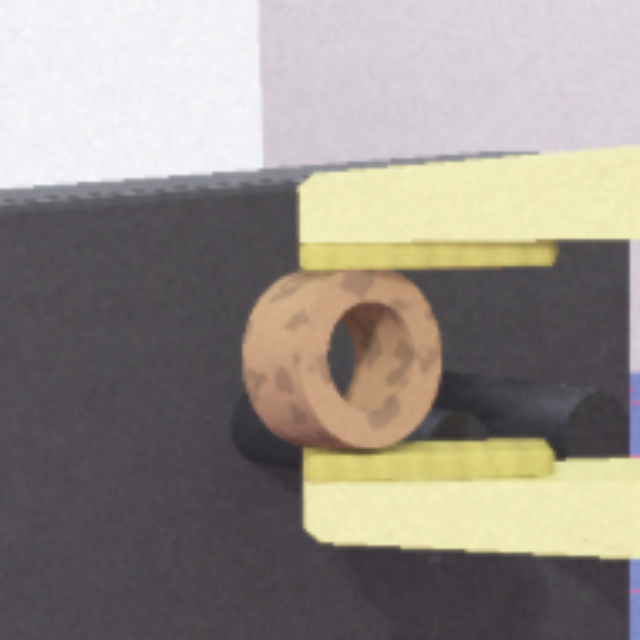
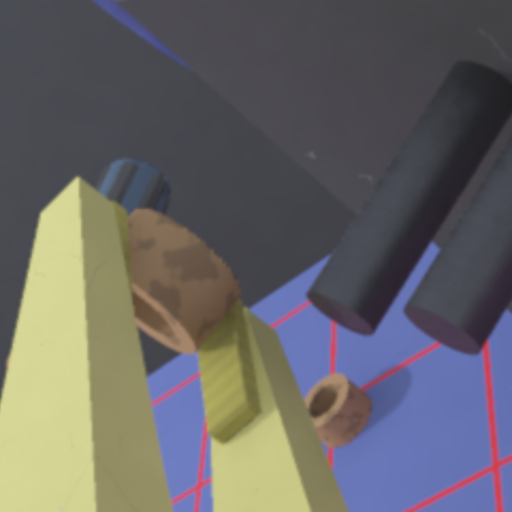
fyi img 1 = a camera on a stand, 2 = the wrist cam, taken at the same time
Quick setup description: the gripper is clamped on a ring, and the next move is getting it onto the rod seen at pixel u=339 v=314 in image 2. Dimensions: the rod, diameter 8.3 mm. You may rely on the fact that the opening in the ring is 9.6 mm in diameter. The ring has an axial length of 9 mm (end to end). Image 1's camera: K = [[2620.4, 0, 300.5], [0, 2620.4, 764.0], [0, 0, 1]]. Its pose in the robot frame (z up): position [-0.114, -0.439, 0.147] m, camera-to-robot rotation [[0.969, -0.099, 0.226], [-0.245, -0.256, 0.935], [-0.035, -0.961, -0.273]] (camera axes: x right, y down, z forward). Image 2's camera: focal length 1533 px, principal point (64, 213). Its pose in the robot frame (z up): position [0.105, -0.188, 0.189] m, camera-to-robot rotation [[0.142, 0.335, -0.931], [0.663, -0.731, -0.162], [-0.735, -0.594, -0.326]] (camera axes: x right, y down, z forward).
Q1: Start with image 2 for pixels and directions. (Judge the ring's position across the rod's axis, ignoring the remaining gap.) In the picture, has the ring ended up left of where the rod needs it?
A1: Yes
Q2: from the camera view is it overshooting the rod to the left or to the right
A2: to the left
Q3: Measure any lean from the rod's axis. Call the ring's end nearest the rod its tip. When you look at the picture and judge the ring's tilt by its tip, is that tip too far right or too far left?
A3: The tip is too far right.
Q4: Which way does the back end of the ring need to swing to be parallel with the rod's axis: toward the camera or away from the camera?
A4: Away
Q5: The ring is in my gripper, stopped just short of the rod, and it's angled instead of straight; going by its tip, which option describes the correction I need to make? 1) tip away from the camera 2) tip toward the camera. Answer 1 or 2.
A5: 2
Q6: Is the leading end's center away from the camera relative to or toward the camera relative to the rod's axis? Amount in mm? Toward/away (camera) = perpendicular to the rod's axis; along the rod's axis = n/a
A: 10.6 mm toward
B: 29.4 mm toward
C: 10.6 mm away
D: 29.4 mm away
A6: C
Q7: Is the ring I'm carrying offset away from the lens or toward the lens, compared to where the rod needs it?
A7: It's offset away from the lens.
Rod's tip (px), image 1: (458, 455)
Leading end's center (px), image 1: (312, 359)
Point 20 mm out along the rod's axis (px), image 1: (603, 479)
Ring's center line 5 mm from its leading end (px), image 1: (345, 358)
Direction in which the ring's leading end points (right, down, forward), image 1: [-0.59, -0.10, 0.80]
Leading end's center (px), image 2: (187, 252)
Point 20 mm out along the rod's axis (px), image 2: (240, 470)
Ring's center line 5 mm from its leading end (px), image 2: (160, 285)
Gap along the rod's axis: 0.9 mm
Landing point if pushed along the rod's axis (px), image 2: (191, 246)
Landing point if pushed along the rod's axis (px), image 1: (305, 358)
